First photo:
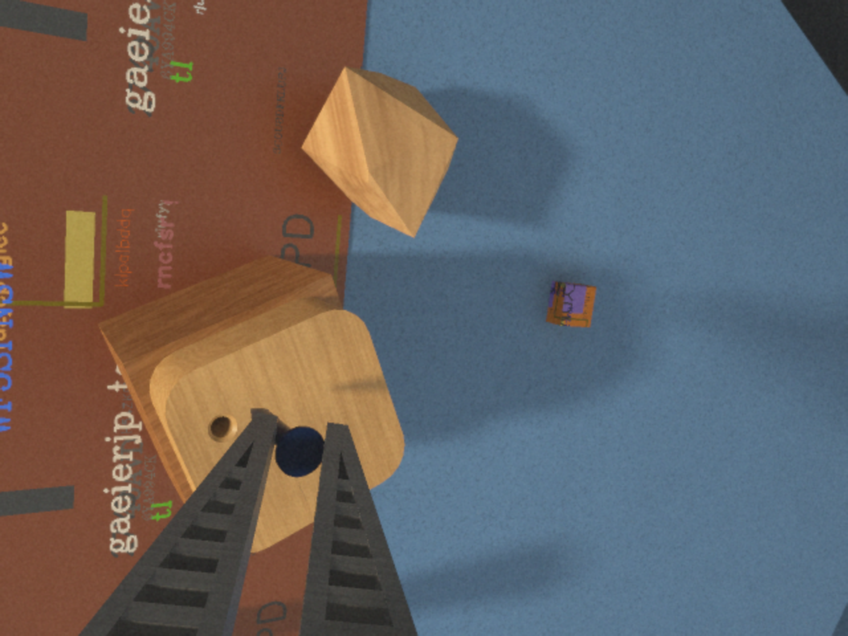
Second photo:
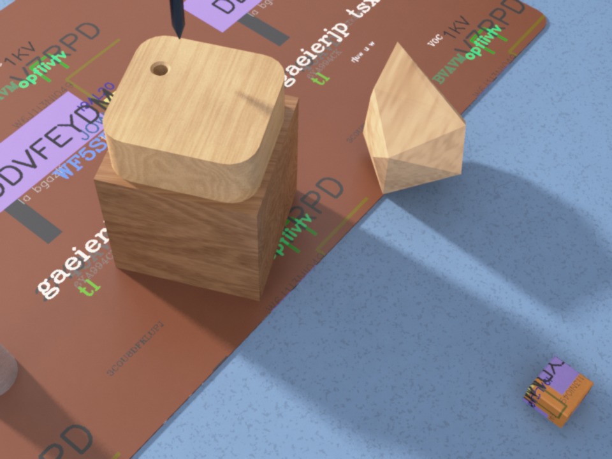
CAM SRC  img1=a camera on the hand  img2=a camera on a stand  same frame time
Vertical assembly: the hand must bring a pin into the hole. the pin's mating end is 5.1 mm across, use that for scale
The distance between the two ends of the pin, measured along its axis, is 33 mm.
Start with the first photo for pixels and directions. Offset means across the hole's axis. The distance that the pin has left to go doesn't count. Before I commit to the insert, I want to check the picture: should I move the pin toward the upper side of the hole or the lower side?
Move it toward the lower side in the picture.

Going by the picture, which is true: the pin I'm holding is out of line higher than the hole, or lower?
higher

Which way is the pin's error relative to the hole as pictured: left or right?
Right

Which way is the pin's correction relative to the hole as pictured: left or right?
Left

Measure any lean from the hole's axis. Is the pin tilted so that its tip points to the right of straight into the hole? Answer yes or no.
no
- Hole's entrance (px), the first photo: x=222, y=428
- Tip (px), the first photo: x=251, y=409
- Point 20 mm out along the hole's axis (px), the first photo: x=243, y=452
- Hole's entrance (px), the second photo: x=160, y=68
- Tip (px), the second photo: x=179, y=38
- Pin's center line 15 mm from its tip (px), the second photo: x=177, y=9
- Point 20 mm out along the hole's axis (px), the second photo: x=154, y=30
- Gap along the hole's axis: 12.1 mm
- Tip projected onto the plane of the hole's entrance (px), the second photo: x=182, y=61
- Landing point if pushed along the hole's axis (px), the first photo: x=238, y=397
